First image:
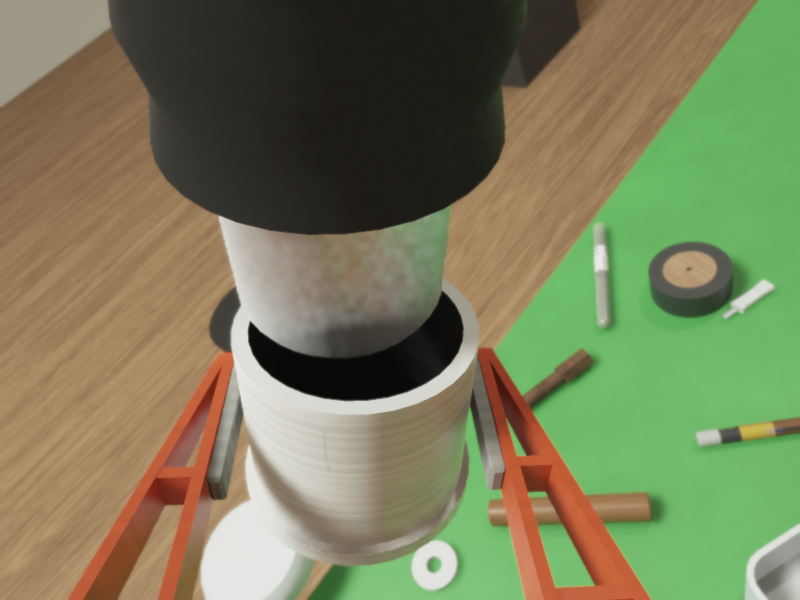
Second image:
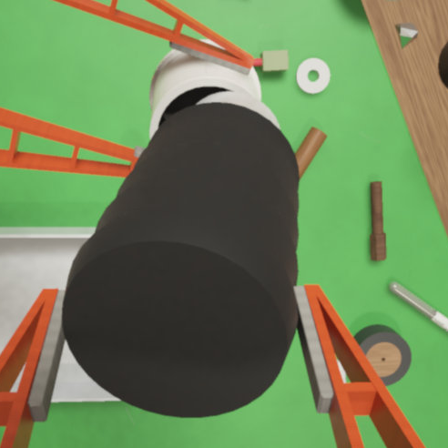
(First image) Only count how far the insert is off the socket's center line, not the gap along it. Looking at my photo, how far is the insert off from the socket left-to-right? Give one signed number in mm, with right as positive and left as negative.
-2.2 mm
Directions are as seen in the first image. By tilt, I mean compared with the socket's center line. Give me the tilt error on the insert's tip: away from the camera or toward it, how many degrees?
Away from the camera, 12°
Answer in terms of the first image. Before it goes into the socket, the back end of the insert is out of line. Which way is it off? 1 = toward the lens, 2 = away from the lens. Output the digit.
1
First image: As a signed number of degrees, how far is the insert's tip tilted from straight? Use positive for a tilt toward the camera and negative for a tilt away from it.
-12°
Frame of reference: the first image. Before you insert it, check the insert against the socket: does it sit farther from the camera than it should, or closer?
Farther
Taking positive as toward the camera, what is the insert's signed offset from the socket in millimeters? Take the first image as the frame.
-6.7 mm
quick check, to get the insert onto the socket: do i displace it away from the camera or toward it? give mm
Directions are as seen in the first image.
toward the camera, 6.7 mm
